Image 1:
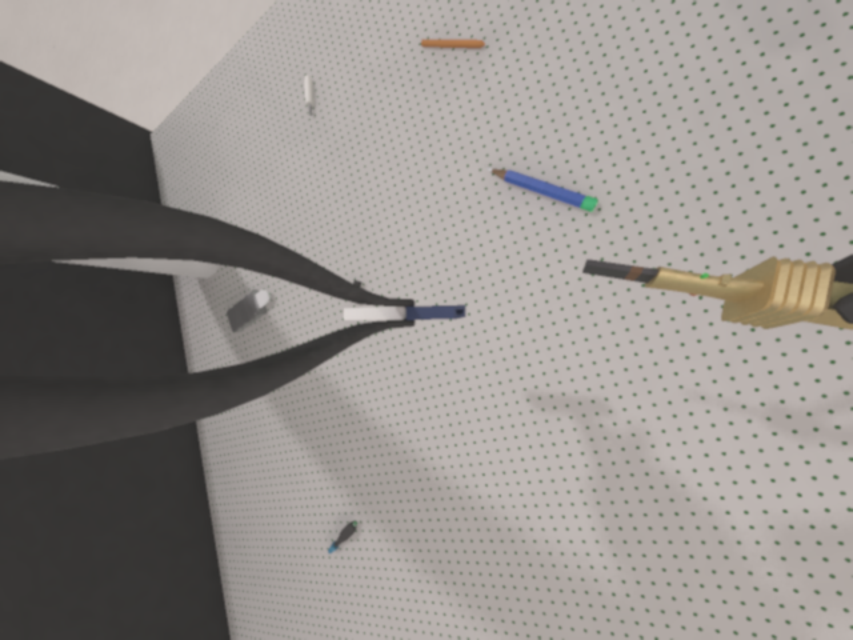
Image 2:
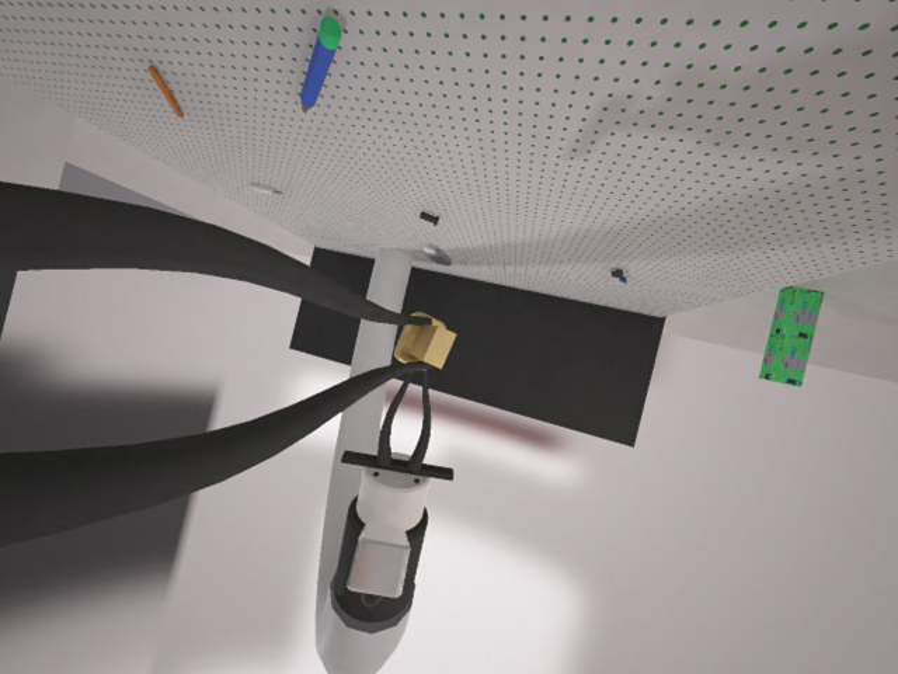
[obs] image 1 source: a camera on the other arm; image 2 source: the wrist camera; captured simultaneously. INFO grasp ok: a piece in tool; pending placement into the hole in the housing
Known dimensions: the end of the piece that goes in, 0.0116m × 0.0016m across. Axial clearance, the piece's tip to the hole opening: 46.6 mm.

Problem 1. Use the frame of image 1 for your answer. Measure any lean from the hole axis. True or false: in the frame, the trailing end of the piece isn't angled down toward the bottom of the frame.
False
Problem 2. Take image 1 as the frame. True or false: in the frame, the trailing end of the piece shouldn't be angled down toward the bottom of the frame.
True
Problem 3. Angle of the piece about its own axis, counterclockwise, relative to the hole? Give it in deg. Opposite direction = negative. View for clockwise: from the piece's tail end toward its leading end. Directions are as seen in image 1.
-15
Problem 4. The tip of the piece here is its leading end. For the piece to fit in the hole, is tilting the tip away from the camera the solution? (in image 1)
No
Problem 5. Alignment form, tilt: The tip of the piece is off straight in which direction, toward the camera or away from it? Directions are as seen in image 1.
The tip is off straight by 2° away from the camera.
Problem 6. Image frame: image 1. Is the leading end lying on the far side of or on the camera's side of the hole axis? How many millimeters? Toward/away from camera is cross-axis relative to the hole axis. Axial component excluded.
camera's side, 1.2 mm
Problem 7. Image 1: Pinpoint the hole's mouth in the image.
(460, 311)
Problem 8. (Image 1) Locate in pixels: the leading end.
(584, 267)
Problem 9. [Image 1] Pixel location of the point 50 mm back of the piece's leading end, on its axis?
(773, 296)
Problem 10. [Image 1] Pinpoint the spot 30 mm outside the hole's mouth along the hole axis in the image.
(535, 310)
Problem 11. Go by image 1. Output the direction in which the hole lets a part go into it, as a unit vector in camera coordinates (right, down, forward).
[-0.92, 0.01, 0.39]
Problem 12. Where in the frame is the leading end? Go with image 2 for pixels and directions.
(401, 334)
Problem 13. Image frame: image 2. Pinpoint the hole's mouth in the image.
(425, 337)
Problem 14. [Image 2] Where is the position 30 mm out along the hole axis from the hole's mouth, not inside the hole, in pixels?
(426, 336)
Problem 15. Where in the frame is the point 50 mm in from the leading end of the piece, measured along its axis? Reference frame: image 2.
(419, 340)
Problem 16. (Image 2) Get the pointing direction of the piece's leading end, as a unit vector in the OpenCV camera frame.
[-0.32, -0.06, 0.95]
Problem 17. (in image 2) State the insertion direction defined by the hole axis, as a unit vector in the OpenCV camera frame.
[-0.08, 0.01, 1.00]
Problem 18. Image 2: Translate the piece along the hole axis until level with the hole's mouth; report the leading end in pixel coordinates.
(405, 335)
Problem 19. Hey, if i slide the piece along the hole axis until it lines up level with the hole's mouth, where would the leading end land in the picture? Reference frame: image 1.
(458, 275)
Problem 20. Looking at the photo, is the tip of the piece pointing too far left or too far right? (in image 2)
It's pointing too far left.
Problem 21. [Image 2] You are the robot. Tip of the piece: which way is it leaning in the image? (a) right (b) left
b
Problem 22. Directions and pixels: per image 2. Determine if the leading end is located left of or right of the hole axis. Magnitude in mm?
left, 15.3 mm
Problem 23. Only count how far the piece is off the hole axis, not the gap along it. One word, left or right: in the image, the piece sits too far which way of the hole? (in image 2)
left
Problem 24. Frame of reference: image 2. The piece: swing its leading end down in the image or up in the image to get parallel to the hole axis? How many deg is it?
down, 4°
